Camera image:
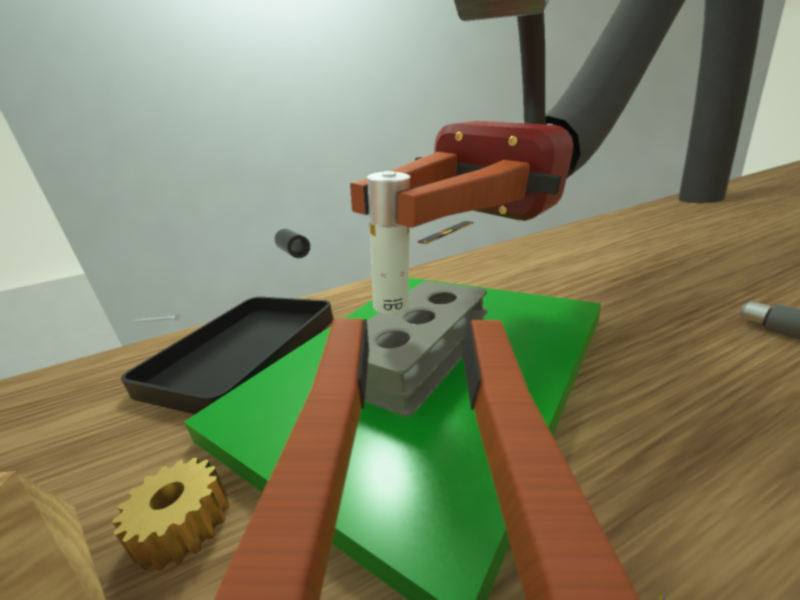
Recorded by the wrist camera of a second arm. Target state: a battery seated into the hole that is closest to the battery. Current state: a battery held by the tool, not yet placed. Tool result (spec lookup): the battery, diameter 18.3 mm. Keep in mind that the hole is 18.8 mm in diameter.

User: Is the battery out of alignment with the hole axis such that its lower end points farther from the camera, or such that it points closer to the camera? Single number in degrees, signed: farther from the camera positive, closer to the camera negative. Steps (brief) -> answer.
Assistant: If it were straight, the battery would be seen about 65° from end-on
It's seen about 59° from end-on
Its rear end leans 65 - 59 = 6° closer to the camera, so its lower end points farther from the camera
So: 6
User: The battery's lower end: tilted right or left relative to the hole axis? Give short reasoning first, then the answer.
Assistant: Lower end at (390, 305)
50 mm back along its center line: (389, 210)
If it were straight, that would be at (376, 208)
The difference has a component of 12.5 px right
At about 2.19 px/mm, that's 12.5 / 2.19 = 5.7 mm
Its rear end leans asin(5.7 / 50) = 7° that way, so its lower end points left
So: left
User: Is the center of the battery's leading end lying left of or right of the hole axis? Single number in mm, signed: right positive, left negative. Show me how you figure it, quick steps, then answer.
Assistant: Lower end at (390, 305), hole at (392, 337)
Gap along the axis ≈ 19.0 mm
Pushed straight in, it lands at (395, 337)
Its miss has a component of 2.8 px right
Scale that way ≈ 1.85 px/mm
Offset = 2.8 / 1.85 = 1.5 mm
So: 1.5
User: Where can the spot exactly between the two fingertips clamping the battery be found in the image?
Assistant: (380, 204)
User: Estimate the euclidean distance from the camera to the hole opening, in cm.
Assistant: 19.8 cm
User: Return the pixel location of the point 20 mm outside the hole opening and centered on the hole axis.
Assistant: (387, 304)
